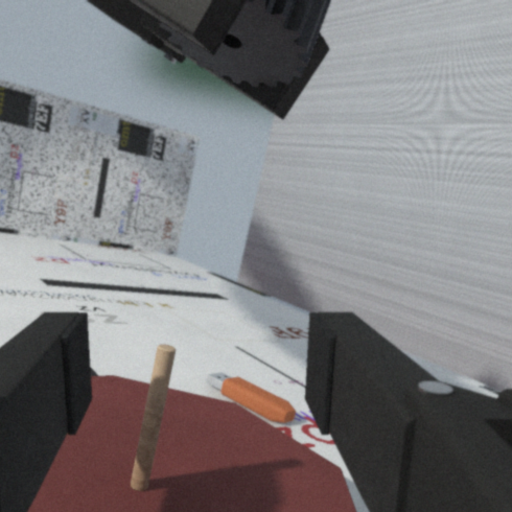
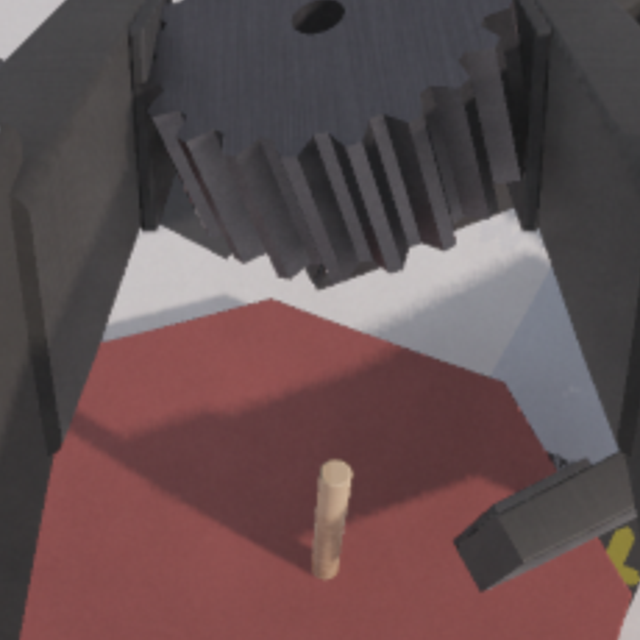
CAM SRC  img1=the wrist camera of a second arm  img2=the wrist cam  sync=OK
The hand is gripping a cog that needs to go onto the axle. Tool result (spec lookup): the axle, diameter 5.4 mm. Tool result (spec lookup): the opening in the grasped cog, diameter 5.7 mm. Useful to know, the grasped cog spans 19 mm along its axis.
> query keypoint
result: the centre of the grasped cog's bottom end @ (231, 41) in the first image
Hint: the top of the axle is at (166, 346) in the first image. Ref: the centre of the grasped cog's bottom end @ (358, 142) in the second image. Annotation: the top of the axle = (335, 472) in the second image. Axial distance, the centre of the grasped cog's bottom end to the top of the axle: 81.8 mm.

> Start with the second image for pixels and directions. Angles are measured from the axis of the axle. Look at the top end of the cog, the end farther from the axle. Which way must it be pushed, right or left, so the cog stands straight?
Right
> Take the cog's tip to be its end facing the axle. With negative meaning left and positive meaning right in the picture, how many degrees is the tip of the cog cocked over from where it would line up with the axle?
17°
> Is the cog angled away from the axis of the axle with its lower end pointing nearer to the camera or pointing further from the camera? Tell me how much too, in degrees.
0 degrees
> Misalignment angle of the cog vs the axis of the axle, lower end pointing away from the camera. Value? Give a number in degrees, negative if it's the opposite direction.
0
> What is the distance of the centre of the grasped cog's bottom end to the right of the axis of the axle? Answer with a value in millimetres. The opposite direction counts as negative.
-1.6
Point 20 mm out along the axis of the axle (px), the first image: (180, 278)
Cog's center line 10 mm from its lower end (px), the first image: (244, 5)
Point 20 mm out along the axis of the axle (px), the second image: (342, 415)
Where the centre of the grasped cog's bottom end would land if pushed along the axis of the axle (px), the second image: (326, 472)
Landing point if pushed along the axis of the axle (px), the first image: (169, 346)
